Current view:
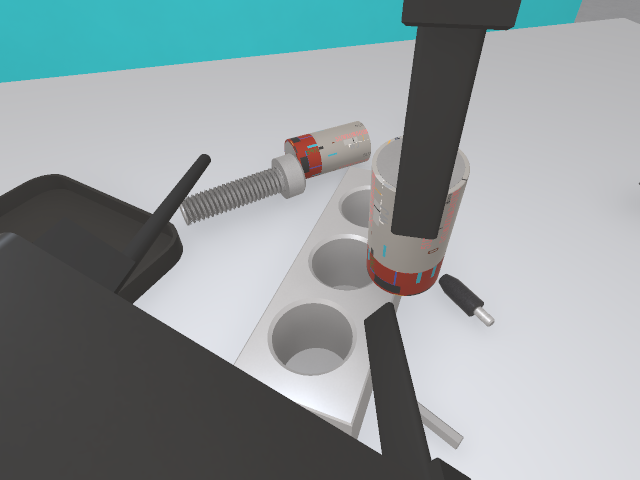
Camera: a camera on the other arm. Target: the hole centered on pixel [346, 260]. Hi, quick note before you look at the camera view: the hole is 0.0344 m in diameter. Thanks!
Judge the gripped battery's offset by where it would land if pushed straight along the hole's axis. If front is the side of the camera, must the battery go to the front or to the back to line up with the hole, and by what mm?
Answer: To the back, 7.0 mm.
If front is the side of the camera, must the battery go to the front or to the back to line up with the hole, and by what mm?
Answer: To the back, 7.0 mm.
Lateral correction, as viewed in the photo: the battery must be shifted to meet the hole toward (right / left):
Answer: Left
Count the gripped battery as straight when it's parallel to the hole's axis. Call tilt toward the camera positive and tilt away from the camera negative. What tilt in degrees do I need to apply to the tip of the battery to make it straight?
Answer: +6.9°
